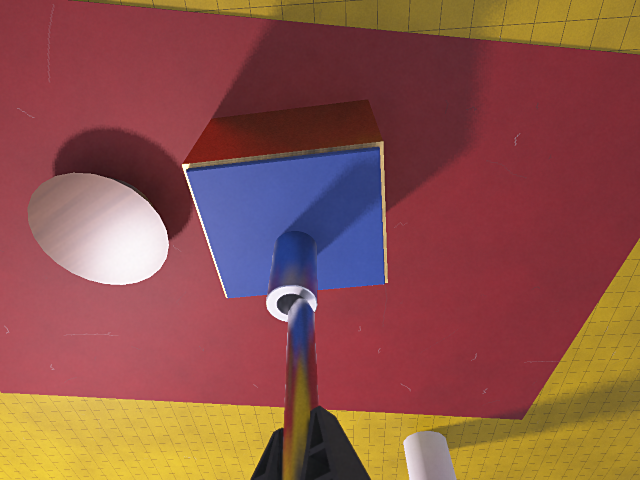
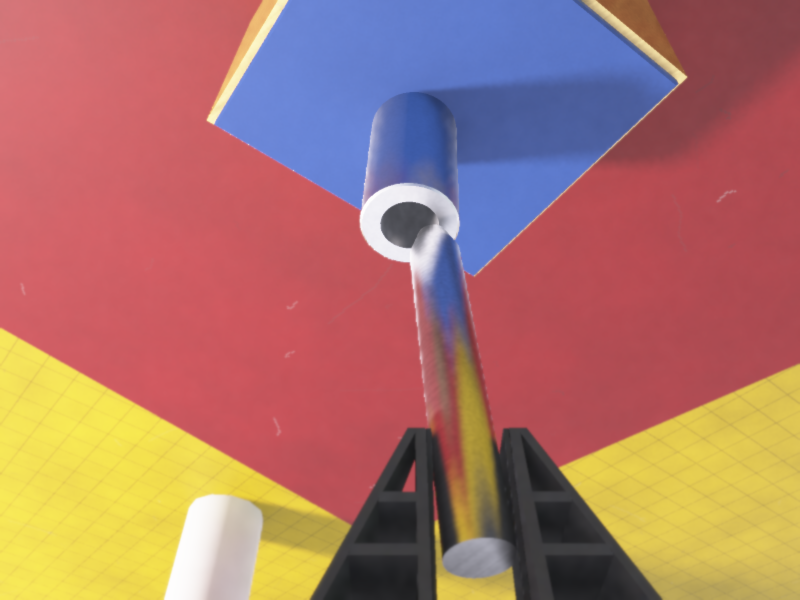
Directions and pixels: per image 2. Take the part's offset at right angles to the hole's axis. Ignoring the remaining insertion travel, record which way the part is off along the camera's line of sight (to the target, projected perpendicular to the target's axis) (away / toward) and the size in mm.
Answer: Away, 1 mm

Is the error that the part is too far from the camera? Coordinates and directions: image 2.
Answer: Yes

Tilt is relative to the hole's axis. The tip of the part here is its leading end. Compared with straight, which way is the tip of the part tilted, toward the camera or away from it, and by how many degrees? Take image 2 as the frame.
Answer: Away from the camera, 3°

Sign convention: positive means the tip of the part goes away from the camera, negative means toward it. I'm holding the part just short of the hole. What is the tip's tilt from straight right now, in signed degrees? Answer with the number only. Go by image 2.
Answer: 3

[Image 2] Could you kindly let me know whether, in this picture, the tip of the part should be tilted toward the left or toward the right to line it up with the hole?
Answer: The tip should be tilted toward the right.

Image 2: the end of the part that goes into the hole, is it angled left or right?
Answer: left

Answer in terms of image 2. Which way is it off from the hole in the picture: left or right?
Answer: Right

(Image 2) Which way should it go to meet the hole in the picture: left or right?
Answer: Left

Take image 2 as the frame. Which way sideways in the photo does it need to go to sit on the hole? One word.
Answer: left
